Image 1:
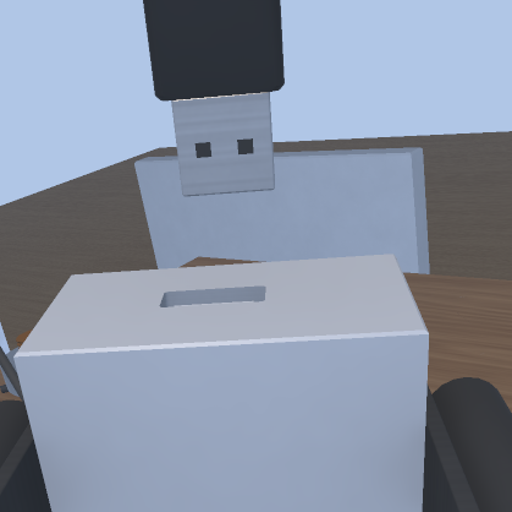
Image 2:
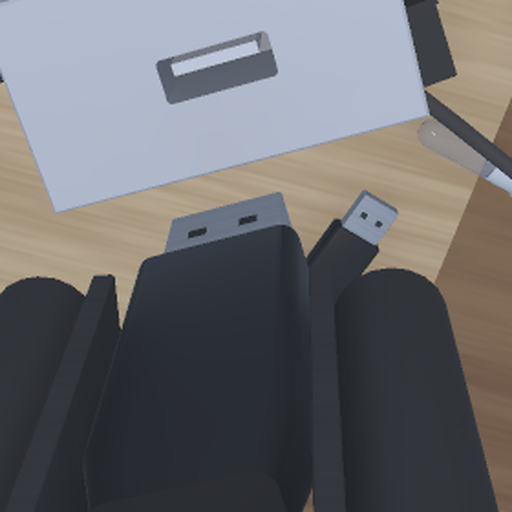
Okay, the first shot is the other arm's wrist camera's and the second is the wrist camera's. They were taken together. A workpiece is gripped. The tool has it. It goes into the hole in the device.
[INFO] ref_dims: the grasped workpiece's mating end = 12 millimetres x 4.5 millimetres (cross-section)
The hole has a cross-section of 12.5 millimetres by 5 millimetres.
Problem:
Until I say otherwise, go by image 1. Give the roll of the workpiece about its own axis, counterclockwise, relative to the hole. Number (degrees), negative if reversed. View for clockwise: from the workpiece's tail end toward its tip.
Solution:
0

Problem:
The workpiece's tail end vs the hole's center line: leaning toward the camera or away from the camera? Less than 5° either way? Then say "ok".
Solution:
ok

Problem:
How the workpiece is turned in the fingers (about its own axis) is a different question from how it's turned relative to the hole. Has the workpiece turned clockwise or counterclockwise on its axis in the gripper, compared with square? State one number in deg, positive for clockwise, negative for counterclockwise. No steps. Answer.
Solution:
-14

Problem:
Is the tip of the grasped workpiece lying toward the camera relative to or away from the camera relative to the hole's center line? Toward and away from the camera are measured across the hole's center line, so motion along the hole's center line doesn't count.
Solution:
Away

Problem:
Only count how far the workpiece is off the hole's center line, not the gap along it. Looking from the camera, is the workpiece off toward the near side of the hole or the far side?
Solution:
Far side
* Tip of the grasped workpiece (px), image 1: (229, 189)
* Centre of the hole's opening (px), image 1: (213, 296)
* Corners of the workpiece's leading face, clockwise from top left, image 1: (185, 188), (275, 182), (275, 190), (182, 197)
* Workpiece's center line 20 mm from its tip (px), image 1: (214, 20)
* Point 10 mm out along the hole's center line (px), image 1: (204, 214)
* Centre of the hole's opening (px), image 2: (216, 68)
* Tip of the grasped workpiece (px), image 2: (231, 223)
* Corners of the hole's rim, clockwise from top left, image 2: (154, 62), (266, 29), (279, 74), (168, 105)
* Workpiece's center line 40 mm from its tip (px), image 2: (201, 442)
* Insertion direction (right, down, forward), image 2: [0.09, -0.43, 0.90]
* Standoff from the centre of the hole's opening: 9.2 mm
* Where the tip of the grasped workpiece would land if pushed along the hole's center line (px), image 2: (236, 191)
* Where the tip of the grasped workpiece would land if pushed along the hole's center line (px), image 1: (235, 256)
